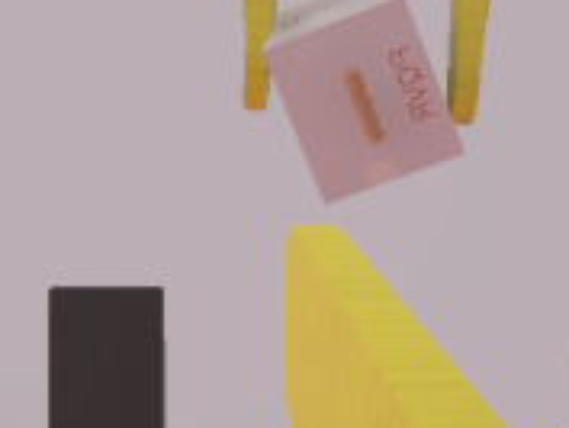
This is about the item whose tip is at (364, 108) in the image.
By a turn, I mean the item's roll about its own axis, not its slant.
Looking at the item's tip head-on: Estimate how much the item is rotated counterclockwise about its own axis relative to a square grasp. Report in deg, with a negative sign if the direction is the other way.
25
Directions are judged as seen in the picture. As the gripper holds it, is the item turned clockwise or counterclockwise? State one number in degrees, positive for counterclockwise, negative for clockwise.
25
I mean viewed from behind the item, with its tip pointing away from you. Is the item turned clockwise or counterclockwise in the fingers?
Clockwise
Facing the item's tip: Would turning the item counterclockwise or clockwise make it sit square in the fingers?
Clockwise
